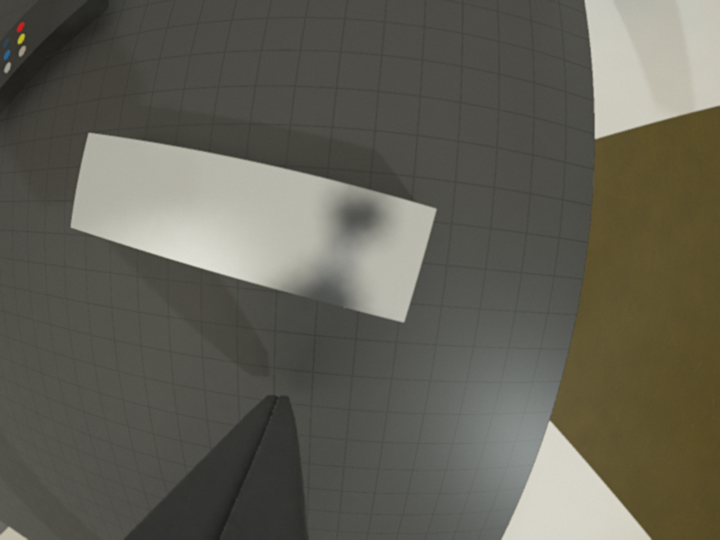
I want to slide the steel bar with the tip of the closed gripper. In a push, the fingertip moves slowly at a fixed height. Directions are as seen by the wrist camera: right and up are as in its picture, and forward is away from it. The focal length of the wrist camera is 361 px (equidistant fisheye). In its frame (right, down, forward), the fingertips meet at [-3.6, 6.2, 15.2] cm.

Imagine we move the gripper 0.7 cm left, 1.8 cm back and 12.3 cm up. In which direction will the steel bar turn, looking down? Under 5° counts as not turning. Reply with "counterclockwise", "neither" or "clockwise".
counterclockwise
